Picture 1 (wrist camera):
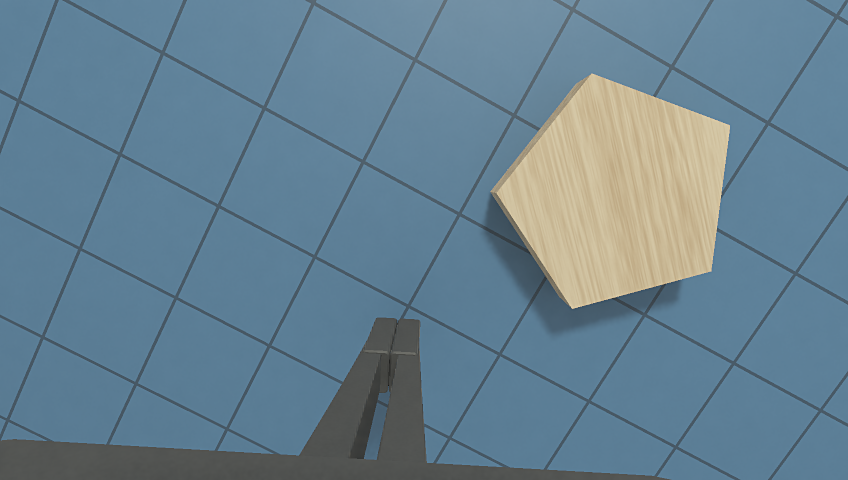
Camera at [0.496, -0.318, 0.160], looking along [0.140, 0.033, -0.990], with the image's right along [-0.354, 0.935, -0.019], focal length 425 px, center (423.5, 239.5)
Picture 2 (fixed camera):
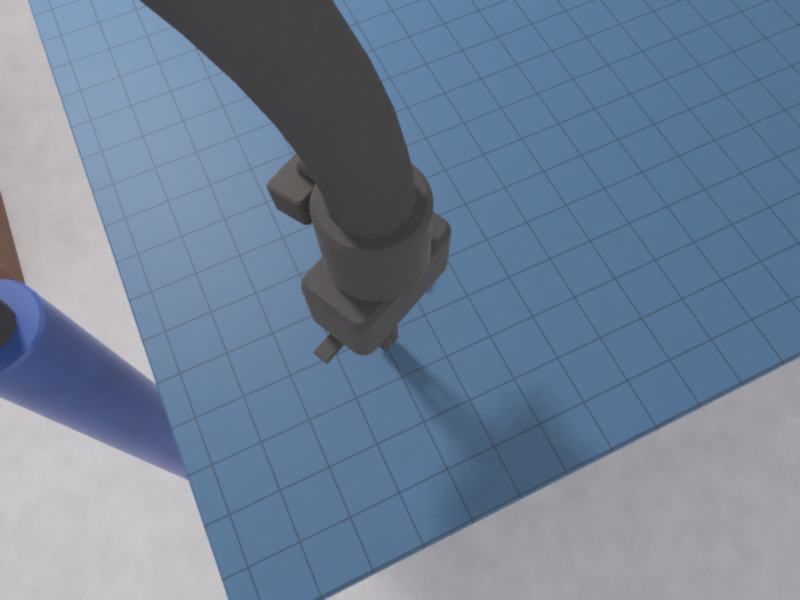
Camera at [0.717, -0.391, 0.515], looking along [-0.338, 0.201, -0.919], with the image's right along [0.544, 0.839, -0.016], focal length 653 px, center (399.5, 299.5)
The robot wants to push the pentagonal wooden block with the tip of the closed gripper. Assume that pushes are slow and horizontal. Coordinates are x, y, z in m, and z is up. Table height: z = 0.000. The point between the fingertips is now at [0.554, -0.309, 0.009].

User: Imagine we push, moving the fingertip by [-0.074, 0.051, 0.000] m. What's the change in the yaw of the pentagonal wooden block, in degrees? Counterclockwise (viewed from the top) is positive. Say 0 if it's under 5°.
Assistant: 0

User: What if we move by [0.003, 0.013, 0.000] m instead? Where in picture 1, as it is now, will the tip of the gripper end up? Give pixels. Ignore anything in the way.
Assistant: [427, 353]

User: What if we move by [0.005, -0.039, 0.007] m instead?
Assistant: [289, 316]

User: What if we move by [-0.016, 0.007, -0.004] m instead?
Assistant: [431, 300]
